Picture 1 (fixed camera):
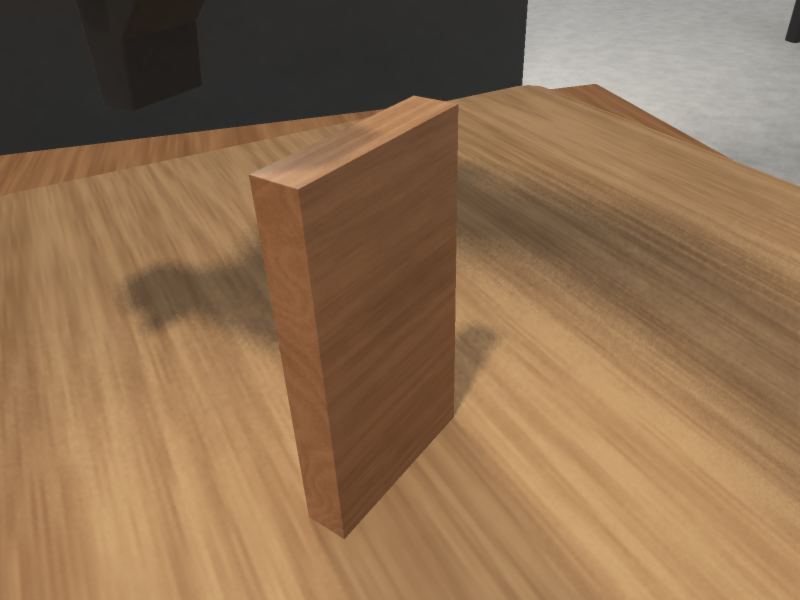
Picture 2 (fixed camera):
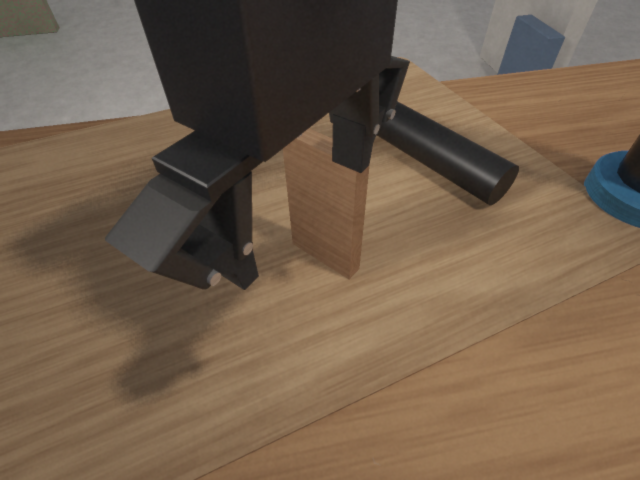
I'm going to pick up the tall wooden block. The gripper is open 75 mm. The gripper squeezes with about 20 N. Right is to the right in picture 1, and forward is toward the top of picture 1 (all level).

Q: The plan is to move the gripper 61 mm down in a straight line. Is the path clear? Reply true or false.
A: false
